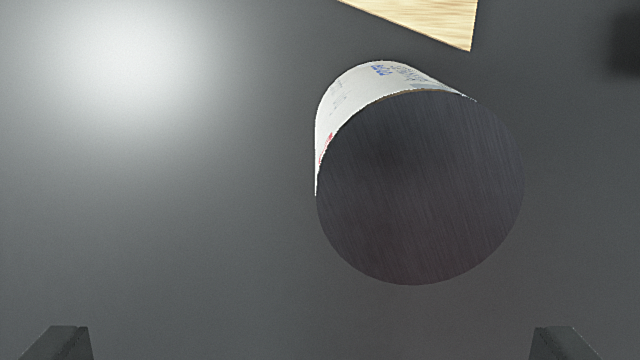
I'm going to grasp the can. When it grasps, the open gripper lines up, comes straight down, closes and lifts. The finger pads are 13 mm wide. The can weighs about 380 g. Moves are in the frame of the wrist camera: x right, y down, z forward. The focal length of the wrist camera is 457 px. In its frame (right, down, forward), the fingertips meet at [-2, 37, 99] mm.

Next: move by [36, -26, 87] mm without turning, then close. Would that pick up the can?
Yes
